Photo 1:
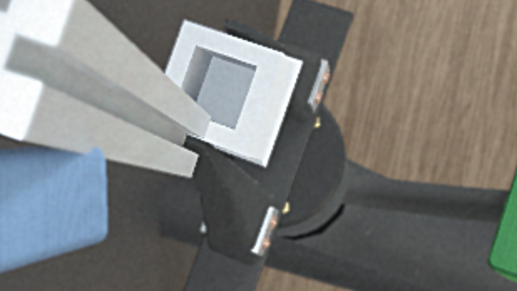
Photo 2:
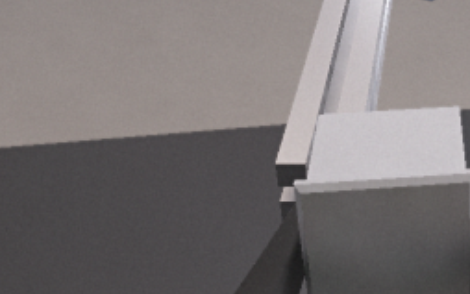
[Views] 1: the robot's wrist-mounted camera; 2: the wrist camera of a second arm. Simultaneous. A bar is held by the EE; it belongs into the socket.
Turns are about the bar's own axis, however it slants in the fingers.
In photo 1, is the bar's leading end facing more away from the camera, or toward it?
Away
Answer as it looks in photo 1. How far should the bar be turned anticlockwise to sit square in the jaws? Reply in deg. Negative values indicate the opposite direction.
+20
